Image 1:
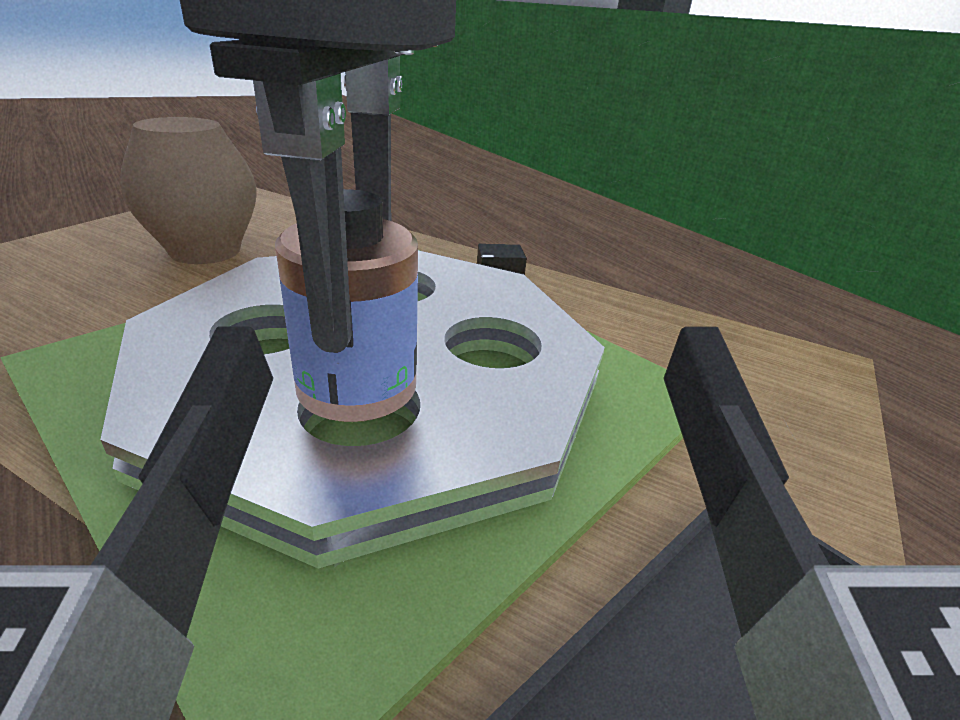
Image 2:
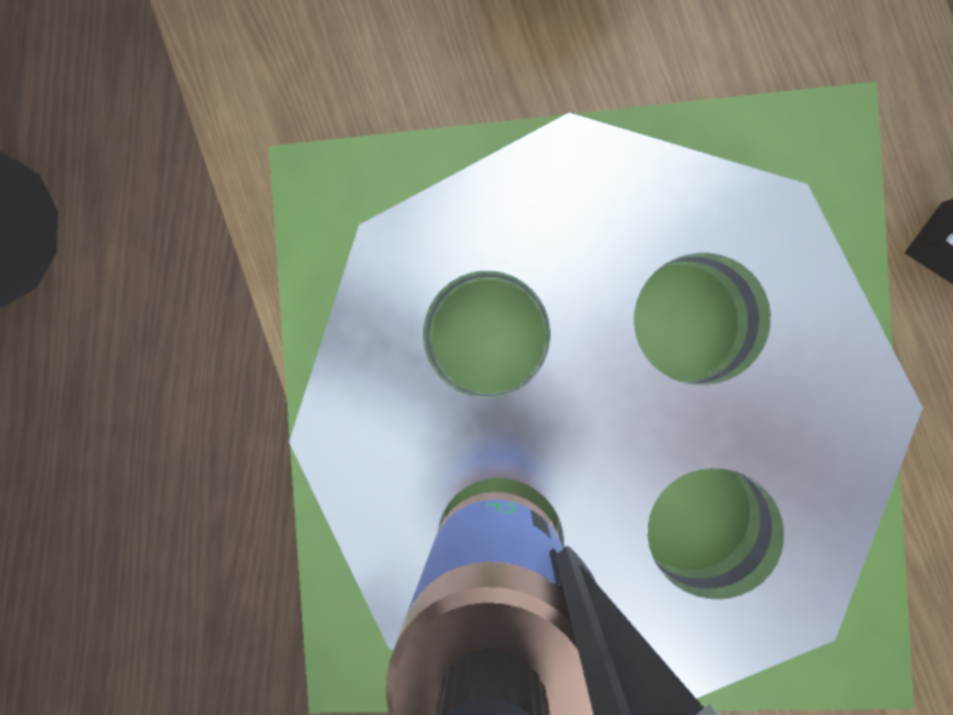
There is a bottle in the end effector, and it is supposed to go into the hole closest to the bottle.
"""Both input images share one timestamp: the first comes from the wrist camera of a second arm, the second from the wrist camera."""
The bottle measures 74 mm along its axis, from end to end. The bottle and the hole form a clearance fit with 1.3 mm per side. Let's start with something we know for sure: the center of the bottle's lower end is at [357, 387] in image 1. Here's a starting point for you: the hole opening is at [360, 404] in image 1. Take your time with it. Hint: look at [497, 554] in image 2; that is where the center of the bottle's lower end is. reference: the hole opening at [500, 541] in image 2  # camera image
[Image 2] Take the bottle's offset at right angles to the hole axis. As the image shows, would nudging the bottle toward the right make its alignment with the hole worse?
No
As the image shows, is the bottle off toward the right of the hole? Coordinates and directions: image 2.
No
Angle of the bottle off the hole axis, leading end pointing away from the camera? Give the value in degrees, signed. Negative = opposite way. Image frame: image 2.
0
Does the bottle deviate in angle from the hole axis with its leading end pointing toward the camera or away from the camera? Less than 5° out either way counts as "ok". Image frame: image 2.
ok
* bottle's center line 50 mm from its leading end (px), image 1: [350, 269]
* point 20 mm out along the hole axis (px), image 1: [357, 363]
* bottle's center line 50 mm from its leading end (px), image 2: [494, 659]
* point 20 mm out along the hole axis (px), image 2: [499, 569]
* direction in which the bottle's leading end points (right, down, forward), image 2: [0.07, -0.01, 1.00]
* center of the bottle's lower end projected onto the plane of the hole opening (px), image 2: [497, 542]
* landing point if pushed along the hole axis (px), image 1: [358, 406]
